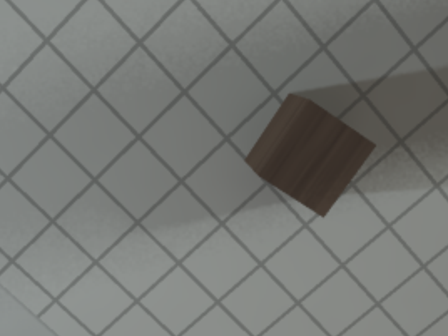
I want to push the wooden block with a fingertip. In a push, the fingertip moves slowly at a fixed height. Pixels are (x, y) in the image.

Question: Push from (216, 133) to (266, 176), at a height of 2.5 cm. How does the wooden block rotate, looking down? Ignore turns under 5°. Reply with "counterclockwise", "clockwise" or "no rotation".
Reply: counterclockwise
